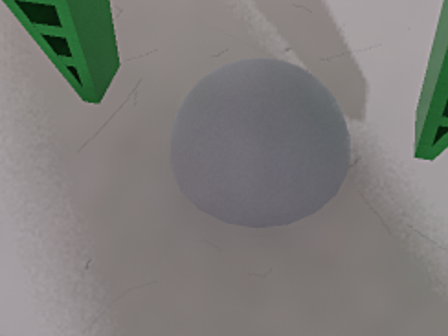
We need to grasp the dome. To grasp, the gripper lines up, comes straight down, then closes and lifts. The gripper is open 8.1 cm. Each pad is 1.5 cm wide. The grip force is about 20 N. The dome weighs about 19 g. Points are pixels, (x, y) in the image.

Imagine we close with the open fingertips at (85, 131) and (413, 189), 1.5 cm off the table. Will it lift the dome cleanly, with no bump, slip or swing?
No
